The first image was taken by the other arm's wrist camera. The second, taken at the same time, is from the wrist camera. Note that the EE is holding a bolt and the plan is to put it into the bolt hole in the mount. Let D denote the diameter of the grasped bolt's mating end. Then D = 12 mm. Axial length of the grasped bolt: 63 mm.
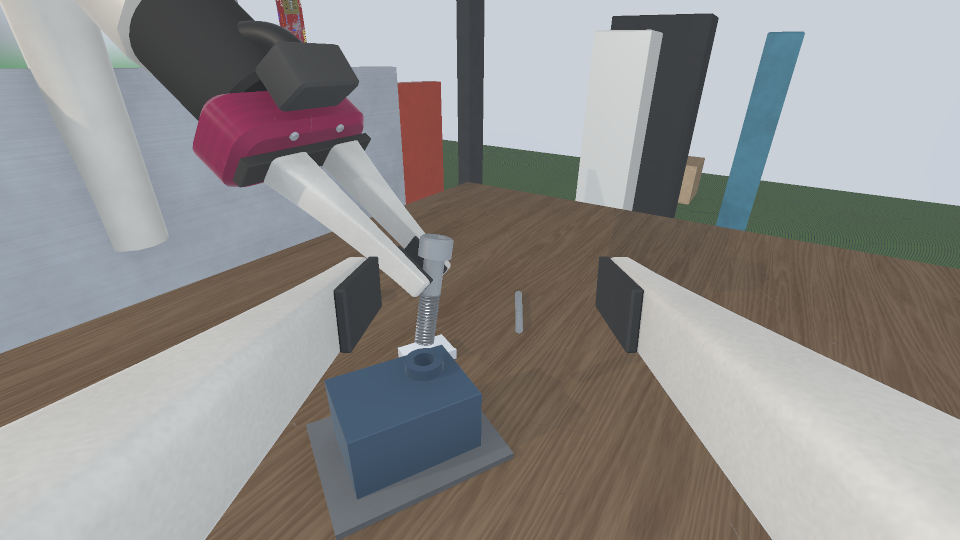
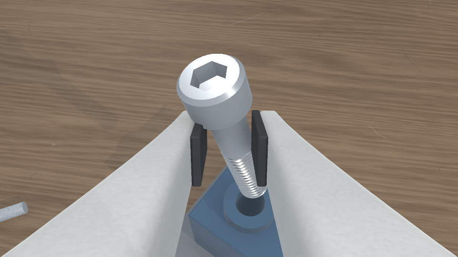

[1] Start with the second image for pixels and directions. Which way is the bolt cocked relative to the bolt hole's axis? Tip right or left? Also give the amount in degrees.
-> 14° right
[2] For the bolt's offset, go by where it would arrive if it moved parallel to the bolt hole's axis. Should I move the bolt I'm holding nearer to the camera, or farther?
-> I should move it nearer.
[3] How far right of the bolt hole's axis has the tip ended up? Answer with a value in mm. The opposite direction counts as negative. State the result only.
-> 0.5
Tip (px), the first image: [424, 341]
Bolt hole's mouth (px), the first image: [423, 359]
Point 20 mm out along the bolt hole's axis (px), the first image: [422, 331]
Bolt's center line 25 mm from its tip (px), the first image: [429, 302]
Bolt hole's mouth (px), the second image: [250, 202]
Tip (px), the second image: [253, 185]
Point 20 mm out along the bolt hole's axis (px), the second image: [252, 182]
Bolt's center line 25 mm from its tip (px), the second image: [240, 152]
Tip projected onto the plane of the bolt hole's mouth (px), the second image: [251, 198]
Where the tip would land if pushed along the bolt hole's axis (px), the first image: [425, 360]
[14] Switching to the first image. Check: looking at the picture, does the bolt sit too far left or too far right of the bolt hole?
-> Too far right
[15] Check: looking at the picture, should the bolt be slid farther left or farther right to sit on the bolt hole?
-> Farther left
